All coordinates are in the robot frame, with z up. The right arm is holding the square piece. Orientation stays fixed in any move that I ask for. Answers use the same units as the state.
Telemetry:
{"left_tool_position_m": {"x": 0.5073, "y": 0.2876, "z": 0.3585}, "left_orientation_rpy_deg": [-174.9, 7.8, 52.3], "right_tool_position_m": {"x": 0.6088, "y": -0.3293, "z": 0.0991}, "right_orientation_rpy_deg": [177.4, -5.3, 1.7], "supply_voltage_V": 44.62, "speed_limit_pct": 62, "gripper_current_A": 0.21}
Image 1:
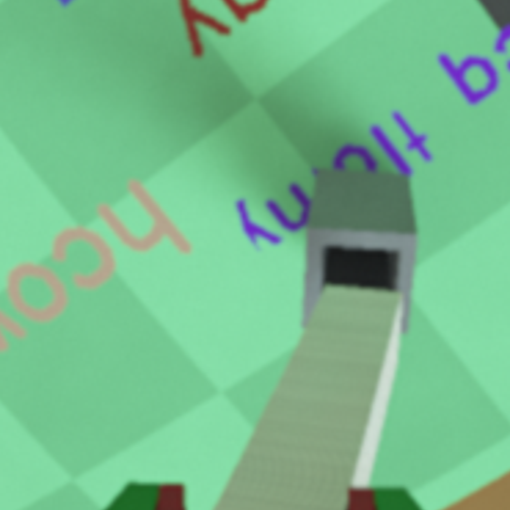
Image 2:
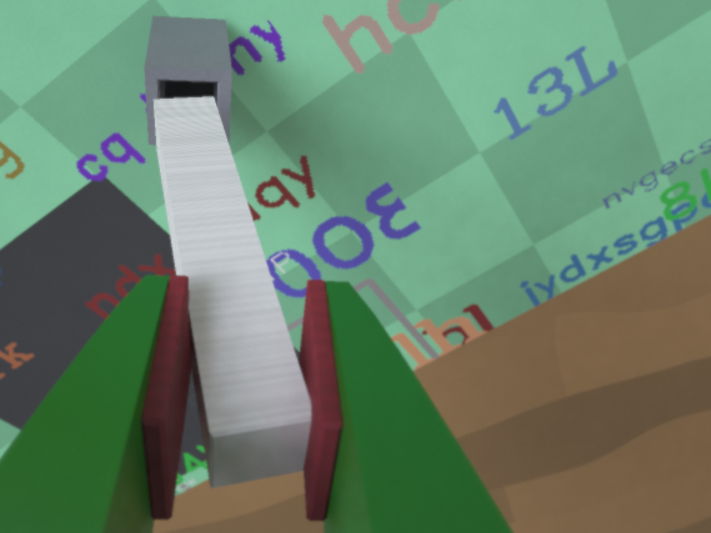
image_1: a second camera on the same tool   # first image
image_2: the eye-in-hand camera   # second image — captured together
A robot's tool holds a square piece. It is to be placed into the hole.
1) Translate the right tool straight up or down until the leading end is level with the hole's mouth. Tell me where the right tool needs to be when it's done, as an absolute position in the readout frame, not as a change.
{"x": 0.6088, "y": -0.3293, "z": 0.0883}
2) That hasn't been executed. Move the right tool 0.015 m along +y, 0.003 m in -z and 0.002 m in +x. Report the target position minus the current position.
{"x": 0.0020, "y": 0.0150, "z": -0.0030}
